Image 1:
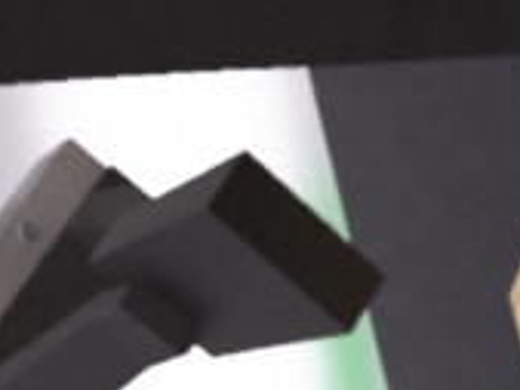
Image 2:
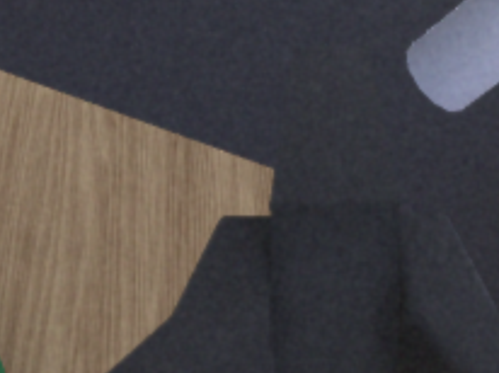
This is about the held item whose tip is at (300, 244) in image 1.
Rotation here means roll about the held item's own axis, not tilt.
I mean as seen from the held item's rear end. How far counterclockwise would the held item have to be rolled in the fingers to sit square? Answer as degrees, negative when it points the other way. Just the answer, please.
0
